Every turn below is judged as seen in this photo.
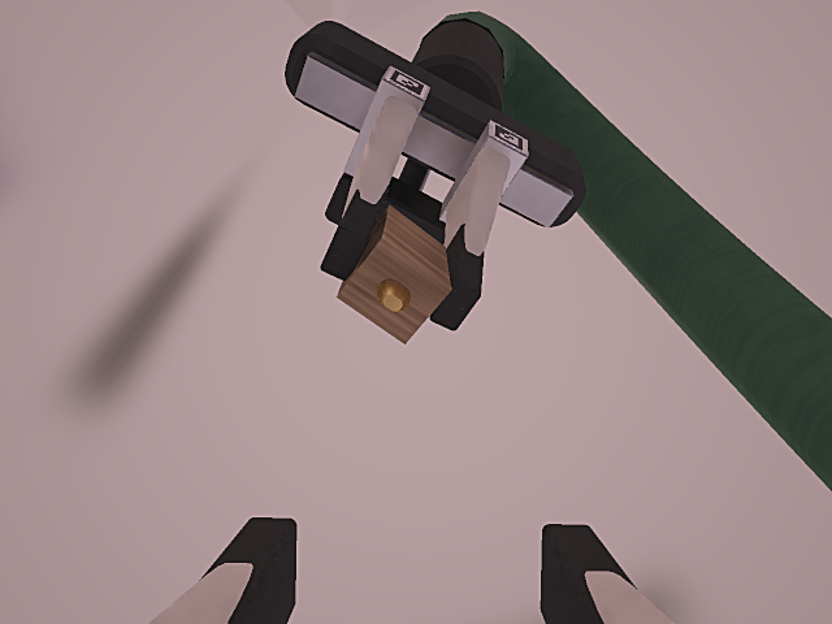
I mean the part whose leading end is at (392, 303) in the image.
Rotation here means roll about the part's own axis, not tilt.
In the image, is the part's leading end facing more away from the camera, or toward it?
Toward
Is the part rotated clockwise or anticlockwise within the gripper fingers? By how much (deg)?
Clockwise, 11°
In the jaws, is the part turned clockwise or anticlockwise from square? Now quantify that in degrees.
Clockwise, 11°
